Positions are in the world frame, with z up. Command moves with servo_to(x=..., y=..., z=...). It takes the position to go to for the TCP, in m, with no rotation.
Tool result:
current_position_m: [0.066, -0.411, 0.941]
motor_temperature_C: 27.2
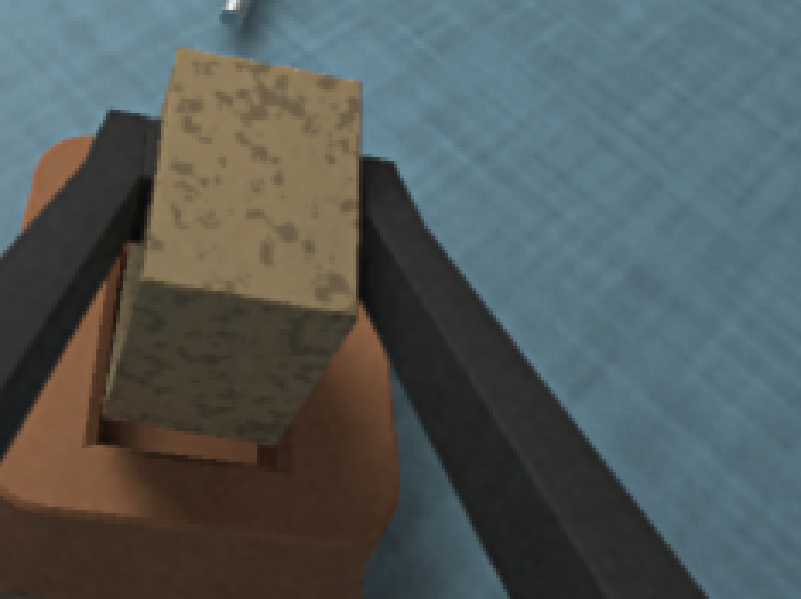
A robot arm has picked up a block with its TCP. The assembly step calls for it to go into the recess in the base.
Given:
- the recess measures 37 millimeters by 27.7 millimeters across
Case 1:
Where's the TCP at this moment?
[0.066, -0.411, 0.941]
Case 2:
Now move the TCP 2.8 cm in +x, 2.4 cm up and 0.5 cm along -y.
servo_to(x=0.094, y=-0.416, z=0.965)
